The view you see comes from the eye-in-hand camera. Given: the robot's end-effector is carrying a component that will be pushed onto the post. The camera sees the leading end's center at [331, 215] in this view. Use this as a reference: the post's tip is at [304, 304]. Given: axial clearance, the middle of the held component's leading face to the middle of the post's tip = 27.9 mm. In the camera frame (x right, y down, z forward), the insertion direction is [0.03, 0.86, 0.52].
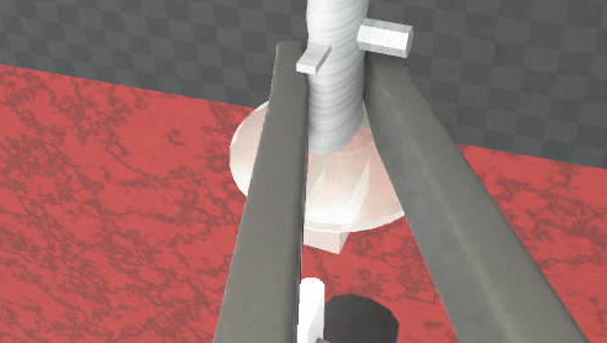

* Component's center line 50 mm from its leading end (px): [338, 28]
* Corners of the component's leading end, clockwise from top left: [325, 179], [368, 190], [339, 255], [292, 241]
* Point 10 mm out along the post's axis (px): [304, 276]
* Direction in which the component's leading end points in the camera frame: [0.03, 0.86, 0.52]
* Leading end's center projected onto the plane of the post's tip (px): [329, 298]
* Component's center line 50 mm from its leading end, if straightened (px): [338, 28]
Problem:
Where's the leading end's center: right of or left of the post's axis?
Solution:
Right
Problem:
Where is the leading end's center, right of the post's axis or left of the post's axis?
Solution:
Right
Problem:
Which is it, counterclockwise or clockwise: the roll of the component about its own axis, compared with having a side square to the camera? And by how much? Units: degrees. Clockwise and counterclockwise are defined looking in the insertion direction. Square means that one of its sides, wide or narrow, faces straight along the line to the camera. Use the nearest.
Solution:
Clockwise, 17°
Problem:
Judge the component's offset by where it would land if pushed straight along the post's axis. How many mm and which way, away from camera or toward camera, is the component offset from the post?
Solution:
2.5 mm away from the camera.
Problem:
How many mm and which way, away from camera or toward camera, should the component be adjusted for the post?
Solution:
2.5 mm toward the camera.
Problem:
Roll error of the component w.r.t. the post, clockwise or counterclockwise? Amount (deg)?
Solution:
Clockwise, 2°
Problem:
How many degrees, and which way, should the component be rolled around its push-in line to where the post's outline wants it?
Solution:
2° counterclockwise.
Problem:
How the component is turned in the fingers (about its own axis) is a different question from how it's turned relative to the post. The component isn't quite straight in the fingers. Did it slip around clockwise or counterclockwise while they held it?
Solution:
It slipped around clockwise, 25 degrees.
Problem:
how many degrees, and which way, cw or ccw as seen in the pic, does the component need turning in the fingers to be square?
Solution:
25° ccw
